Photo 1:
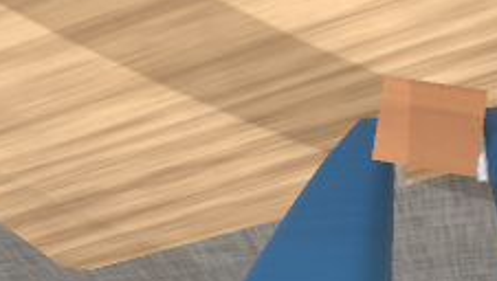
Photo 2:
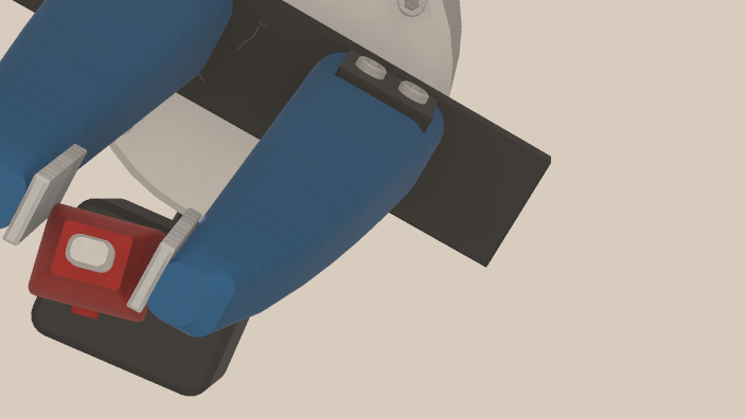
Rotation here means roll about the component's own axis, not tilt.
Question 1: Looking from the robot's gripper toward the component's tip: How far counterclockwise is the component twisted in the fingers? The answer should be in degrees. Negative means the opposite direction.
-14
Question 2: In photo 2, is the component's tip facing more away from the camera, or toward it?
toward
